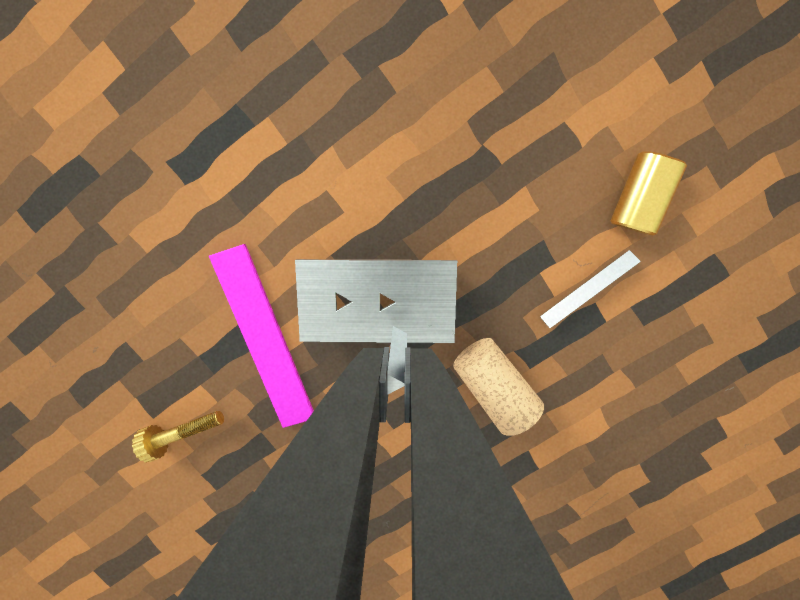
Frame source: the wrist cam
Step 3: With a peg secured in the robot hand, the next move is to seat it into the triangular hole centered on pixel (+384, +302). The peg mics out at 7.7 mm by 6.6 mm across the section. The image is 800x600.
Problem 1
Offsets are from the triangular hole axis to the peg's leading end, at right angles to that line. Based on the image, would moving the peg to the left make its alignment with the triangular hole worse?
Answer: No
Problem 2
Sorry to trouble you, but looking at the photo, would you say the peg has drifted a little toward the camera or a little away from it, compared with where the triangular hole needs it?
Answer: away
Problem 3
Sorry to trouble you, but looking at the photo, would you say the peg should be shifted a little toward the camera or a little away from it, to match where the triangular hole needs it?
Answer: toward
